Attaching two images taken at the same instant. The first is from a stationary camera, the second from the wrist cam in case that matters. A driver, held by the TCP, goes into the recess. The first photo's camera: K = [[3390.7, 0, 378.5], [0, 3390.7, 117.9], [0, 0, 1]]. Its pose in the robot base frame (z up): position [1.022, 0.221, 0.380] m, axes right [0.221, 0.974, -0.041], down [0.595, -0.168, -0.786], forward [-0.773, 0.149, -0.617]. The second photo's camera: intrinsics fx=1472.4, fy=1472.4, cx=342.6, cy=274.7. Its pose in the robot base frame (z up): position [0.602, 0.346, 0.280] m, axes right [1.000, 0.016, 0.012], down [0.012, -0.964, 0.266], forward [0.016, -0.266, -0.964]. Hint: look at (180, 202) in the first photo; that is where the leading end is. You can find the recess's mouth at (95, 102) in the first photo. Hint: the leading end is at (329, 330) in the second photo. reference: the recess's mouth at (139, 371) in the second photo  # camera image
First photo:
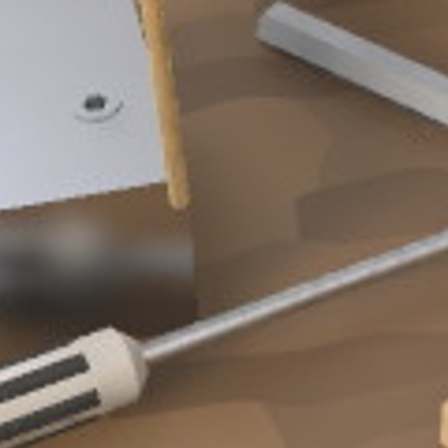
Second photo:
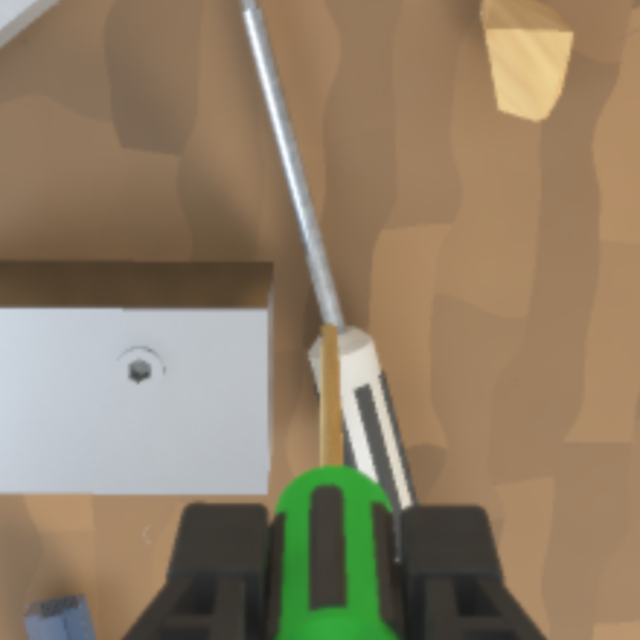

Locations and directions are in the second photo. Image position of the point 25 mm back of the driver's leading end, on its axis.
(330, 384)

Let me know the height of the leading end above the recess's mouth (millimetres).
3

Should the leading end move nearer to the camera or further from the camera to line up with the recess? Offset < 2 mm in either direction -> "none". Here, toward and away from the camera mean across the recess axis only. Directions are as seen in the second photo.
further

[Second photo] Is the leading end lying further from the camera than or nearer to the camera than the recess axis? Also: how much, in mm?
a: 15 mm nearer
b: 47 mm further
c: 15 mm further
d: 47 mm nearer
a

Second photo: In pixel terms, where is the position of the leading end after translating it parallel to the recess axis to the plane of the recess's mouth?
(328, 325)

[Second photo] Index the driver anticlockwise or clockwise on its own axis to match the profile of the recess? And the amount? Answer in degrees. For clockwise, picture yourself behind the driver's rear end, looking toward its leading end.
Can't tell exactly from this view: probably between 25° clockwise and 14° anticlockwise. A closer look or another angle would help.

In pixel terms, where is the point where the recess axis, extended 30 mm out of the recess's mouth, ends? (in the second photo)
(116, 434)

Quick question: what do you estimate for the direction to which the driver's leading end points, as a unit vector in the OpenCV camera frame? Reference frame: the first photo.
[0.07, 0.78, 0.63]

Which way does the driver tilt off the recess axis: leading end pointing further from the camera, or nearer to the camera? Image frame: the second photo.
nearer

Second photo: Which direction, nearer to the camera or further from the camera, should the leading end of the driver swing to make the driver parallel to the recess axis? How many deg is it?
2° further

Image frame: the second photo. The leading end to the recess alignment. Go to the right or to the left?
left

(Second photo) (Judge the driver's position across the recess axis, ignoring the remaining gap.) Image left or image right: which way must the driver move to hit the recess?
Image left

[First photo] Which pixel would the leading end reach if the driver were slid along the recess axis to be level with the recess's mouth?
(181, 216)

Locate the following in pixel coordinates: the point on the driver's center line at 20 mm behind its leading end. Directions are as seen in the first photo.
(166, 105)
